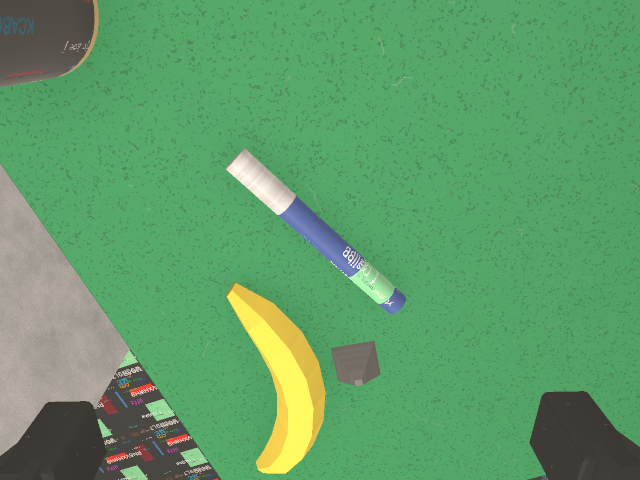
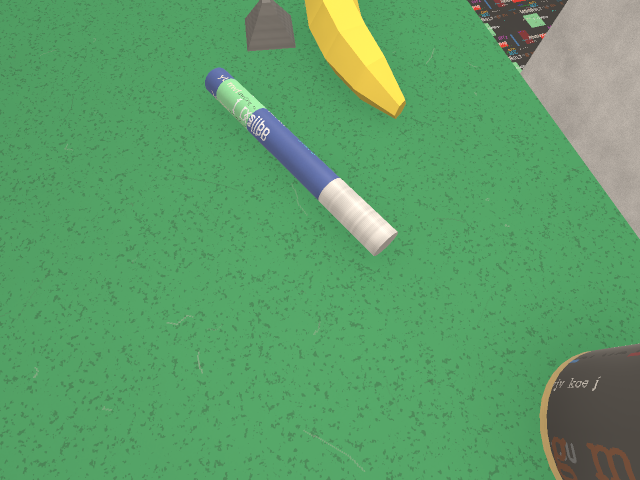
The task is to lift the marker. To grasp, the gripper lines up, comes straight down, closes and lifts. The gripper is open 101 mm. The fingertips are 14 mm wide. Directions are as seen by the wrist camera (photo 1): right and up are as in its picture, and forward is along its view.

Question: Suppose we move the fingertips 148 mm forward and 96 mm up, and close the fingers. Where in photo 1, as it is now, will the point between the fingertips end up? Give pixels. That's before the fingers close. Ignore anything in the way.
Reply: (319, 146)

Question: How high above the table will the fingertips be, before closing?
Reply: 7 mm

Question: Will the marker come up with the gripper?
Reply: No

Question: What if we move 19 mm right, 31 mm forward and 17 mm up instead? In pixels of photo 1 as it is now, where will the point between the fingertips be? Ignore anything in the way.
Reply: (381, 326)
